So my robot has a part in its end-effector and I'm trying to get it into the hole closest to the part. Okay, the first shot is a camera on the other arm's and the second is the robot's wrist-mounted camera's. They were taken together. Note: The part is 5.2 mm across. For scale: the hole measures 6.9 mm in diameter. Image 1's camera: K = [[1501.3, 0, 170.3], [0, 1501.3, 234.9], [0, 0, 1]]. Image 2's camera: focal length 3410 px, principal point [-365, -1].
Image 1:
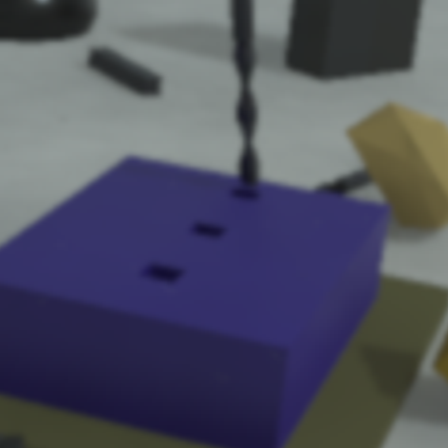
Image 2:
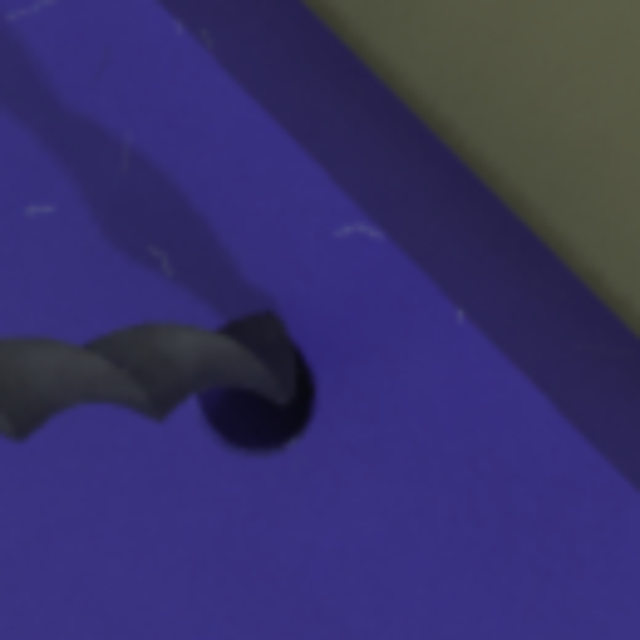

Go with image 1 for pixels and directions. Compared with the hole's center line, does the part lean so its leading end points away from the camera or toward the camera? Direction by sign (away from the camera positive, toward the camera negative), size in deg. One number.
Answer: 3

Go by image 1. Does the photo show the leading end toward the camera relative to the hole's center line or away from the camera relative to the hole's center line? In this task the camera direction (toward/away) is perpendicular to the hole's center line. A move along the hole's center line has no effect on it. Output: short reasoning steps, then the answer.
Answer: Image 1: leading end at [249, 184], hole at [245, 193]
Image 2: leading end at [276, 358], hole at [252, 389]
Let g be the gap along the axis, d the offset away from image 1's camera, and s the offset to the right in image 1
s ≈ 0.7 mm
In image 1 it looks 2.2 mm out along the axis: 0.95 g + 0.32 d = 2.2
In image 2 it looks -1.8 mm out along the axis: 0.38 g - 0.68 d - 0.63 s = -1.8
Solving: g = 1.4 mm, d = 2.8 mm
Final answer: away
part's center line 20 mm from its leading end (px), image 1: [246, 100]
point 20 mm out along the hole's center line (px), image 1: [254, 108]
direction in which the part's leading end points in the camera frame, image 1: [0.06, 0.92, 0.38]
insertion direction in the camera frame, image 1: [-0.09, 0.93, 0.35]
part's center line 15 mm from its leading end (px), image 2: [132, 375]
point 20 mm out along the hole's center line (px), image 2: [108, 431]
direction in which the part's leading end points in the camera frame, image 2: [0.64, 0.02, 0.77]
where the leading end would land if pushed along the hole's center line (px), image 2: [285, 355]
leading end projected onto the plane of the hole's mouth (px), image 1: [248, 190]
